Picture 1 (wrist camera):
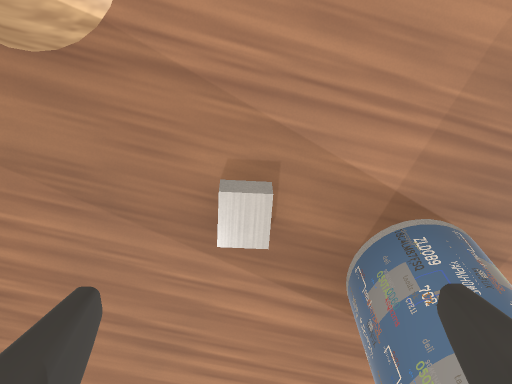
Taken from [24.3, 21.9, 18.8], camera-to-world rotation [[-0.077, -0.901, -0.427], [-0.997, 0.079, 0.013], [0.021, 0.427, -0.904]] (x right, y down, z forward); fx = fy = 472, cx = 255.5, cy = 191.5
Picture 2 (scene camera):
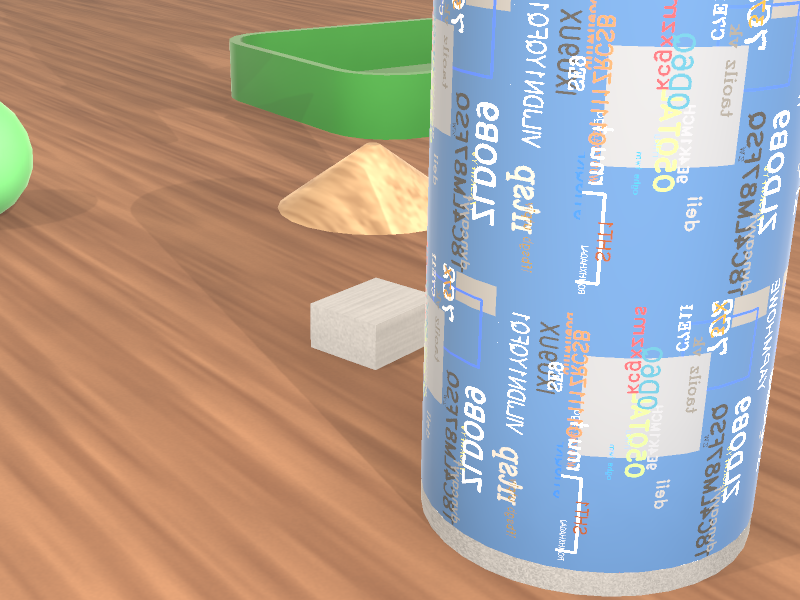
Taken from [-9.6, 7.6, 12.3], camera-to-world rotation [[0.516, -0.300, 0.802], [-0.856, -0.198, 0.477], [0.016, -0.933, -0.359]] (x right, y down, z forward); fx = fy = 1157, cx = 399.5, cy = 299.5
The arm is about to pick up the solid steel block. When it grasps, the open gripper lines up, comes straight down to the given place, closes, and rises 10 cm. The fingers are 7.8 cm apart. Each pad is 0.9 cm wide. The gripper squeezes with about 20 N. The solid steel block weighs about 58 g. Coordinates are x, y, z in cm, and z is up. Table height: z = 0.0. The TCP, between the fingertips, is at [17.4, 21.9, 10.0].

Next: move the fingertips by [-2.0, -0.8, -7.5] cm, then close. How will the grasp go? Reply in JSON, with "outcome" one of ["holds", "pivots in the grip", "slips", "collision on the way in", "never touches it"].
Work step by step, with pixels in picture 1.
Open fingertips: [185, 219] and [383, 218]
Their height above the table: 2.6 cm
Way in: clear.
Between the pads: nothing. They close 1.3 cm short of it.
Answer: {"outcome": "never touches it"}
